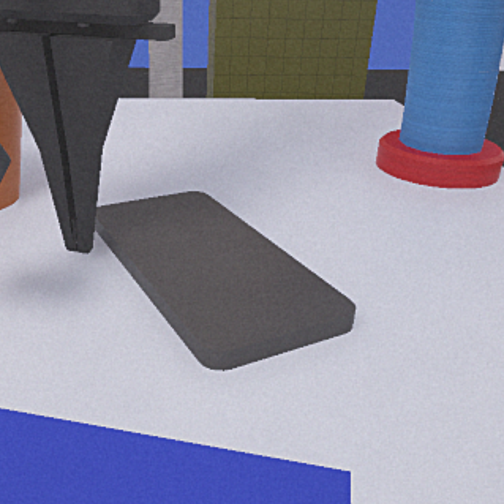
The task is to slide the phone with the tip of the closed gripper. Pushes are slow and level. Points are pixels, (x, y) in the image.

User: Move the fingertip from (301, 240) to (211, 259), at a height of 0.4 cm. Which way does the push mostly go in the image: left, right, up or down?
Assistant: left

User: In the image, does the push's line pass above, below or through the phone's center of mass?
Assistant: Through it

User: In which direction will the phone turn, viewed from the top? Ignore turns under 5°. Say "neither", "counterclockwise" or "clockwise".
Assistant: neither
